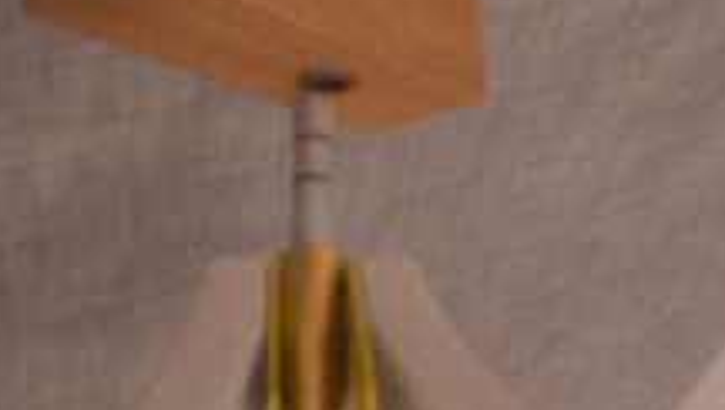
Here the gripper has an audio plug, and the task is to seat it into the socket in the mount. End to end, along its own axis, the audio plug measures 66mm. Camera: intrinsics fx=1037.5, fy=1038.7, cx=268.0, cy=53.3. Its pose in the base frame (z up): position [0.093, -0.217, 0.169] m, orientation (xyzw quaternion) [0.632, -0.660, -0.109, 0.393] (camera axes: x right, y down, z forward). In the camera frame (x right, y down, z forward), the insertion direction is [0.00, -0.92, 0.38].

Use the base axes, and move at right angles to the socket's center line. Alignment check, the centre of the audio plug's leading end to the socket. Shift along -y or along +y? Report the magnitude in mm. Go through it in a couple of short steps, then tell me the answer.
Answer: Move right ≈ 3.0 mm, along [0.15, -0.90, 0.40]
Move farther from the camera ≈ 0.5 mm, along [-0.89, -0.30, -0.35]
y: 3.0 × -0.9 + 0.5 × -0.3 = -2.8 mm
Answer: 2.8 mm -y

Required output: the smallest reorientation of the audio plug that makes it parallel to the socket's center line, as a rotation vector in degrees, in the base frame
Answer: [2, -10, 5]

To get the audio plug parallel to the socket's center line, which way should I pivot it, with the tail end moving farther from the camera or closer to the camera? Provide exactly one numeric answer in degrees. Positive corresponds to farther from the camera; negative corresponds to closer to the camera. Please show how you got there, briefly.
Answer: If it were straight, the audio plug would be seen about 70° from end-on
It's seen about 59° from end-on
Its tail end leans 70 - 59 = 11° closer to the camera, so its leading end points farther from the camera
Answer: 11

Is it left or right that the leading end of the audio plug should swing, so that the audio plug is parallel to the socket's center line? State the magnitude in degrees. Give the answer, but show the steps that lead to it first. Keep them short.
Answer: Leading end at (311, 97)
50 mm back along its center line: (312, 385)
If it were straight, that would be at (316, 396)
The difference has a component of 3.5 px left
At about 6.55 px/mm, that's 3.5 / 6.55 = 0.5 mm
Its tail end leans asin(0.5 / 50) = 1° that way, so its leading end points right
Answer: 1 degree left

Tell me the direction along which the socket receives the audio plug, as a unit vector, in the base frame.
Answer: [0.44, -0.30, -0.85]

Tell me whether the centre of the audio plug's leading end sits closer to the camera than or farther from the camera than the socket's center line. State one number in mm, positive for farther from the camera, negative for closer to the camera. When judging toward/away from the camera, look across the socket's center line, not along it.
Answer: -0.5

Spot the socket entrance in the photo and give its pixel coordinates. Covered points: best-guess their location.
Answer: (328, 85)

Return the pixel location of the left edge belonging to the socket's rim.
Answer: (308, 85)

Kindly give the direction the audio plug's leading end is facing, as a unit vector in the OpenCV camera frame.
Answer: [0.02, -0.83, 0.55]

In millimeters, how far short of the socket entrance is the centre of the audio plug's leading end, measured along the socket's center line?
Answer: 2.4 mm

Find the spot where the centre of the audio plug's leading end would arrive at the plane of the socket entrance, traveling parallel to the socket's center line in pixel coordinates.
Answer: (311, 84)
